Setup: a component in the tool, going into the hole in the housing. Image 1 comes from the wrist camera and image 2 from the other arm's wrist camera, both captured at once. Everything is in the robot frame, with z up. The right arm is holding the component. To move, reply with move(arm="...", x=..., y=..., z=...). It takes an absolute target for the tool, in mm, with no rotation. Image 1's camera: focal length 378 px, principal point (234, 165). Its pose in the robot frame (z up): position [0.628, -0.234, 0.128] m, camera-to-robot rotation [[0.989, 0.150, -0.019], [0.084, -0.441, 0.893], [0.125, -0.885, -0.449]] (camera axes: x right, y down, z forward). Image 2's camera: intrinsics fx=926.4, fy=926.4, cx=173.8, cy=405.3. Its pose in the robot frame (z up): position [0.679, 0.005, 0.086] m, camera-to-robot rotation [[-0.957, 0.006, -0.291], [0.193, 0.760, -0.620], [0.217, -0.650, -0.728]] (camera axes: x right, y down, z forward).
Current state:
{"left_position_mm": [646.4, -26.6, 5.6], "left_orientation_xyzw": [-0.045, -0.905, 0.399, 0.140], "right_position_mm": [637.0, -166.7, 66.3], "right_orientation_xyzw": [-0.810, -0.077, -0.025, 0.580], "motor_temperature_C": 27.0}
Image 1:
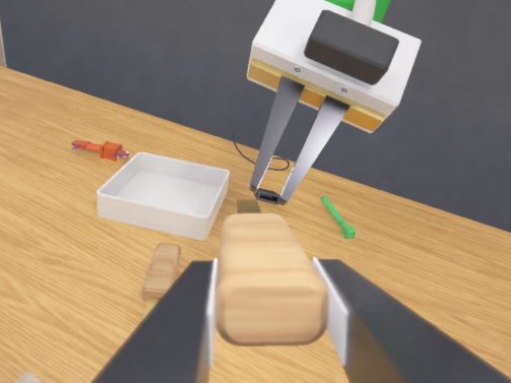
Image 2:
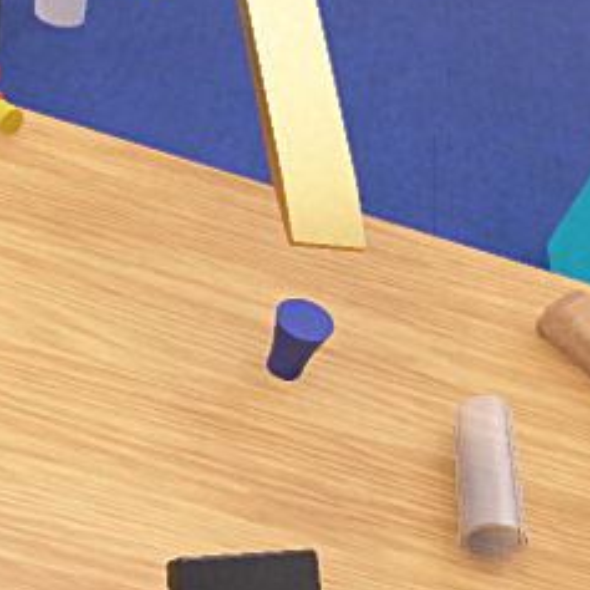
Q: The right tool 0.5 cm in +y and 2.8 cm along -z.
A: move(arm="right", x=637.0, y=-161.7, z=38.3)
